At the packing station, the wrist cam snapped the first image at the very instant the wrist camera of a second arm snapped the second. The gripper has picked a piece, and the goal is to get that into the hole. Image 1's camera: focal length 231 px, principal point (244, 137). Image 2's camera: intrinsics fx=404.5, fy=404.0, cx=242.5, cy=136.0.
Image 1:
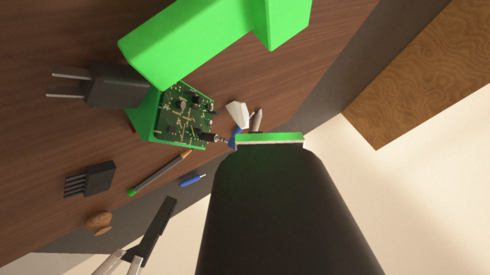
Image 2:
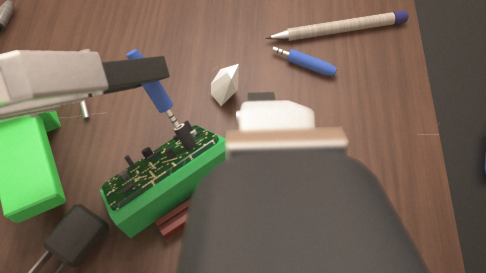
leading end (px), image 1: (216, 137)
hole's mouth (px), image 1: (216, 138)
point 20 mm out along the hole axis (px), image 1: (237, 141)
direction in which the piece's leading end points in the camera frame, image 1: [-0.89, -0.26, 0.37]
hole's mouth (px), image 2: (179, 126)
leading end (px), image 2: (177, 126)
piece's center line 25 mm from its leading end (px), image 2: (156, 92)
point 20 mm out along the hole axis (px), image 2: (161, 97)
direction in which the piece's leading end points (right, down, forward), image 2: [0.40, 0.76, 0.51]
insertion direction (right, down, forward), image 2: [0.43, 0.82, 0.38]
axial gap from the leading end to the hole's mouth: 0 mm
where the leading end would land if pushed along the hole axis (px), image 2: (178, 127)
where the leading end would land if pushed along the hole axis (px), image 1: (216, 137)
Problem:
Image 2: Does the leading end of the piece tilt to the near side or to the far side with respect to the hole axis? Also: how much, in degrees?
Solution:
8° to the far side
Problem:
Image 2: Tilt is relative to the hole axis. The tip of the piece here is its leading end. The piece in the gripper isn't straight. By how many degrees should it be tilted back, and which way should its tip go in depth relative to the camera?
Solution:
8°, tip toward the camera
